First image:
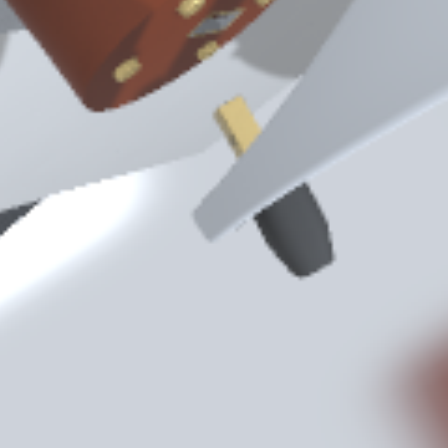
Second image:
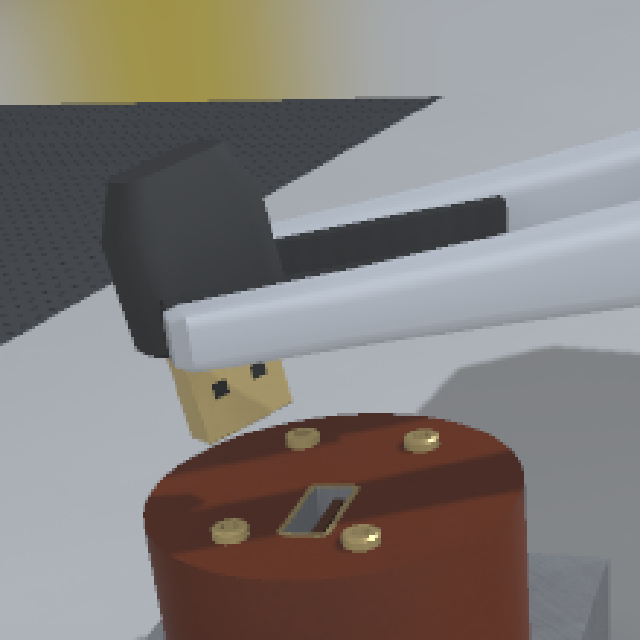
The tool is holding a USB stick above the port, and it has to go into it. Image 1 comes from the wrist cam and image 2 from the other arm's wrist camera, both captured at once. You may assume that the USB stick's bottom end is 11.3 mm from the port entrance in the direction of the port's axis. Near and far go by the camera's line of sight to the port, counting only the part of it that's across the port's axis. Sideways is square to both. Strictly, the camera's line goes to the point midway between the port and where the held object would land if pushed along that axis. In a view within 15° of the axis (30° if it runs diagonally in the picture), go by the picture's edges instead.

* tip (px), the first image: [225, 104]
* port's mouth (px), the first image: [216, 22]
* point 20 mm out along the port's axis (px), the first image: [288, 120]
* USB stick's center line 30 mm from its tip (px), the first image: [310, 261]
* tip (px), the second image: [242, 420]
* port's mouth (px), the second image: [319, 509]
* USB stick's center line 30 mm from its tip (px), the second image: [166, 168]
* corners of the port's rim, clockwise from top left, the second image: [315, 486], [354, 487], [323, 534], [282, 533]
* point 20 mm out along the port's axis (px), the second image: [300, 349]
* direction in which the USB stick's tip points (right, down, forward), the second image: [0.28, 0.83, 0.49]
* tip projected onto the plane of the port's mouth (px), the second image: [255, 507]
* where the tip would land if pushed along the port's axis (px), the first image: [186, 51]

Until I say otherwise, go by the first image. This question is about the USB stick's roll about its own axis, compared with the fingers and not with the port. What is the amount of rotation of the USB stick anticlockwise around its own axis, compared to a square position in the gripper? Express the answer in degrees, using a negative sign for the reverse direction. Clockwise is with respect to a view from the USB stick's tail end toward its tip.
22

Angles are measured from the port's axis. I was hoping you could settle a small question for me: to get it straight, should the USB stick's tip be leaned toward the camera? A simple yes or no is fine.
No

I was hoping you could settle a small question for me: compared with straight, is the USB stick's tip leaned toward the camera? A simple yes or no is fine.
Yes

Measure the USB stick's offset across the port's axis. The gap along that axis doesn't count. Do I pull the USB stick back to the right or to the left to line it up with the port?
right

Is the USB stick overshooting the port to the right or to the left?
left

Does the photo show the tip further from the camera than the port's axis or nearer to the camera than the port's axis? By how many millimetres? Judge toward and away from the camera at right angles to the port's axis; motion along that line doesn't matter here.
further, 3.7 mm

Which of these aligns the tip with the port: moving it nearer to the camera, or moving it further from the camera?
nearer

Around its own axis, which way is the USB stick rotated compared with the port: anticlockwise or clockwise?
clockwise

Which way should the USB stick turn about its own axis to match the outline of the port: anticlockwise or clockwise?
anticlockwise

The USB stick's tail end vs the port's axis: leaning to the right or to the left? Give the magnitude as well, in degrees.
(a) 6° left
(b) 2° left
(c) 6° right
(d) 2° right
a

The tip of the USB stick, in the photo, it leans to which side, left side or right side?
right

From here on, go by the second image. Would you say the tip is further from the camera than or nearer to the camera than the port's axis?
further

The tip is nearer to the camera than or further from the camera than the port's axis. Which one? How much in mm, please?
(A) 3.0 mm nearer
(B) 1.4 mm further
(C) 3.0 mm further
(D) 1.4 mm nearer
C
